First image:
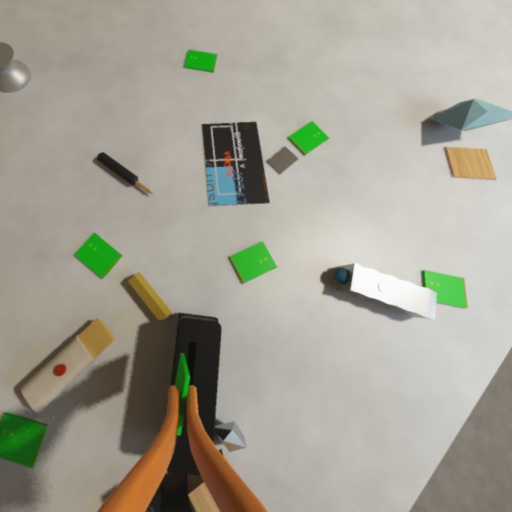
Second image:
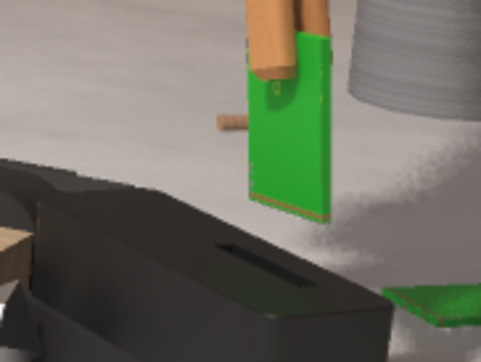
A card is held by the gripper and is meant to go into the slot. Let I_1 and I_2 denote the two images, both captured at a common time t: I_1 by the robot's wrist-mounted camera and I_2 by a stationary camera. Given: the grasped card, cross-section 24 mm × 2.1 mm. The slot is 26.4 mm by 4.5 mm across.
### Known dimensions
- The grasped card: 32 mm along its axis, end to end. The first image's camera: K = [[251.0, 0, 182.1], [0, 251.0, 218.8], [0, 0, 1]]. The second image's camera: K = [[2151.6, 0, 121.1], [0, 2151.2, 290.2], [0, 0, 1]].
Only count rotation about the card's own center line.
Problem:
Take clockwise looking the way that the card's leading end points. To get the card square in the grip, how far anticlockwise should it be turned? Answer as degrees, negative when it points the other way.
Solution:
+11

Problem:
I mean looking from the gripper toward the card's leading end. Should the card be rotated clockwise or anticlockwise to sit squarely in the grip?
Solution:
Anticlockwise

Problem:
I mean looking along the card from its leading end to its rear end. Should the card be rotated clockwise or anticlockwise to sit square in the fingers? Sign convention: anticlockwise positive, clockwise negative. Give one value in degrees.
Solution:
-11
